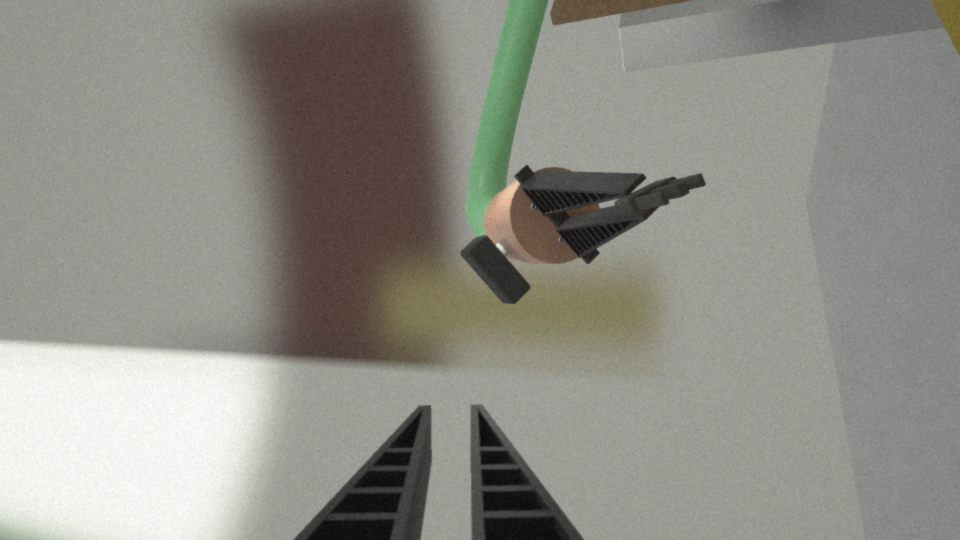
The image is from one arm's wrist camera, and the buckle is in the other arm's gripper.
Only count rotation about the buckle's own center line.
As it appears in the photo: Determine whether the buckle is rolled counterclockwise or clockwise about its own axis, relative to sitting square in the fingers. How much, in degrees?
clockwise, 17°
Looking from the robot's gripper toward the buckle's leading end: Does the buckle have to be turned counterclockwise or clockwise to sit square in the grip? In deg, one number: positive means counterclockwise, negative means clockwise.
-17
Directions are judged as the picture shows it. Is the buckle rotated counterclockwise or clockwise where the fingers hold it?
clockwise
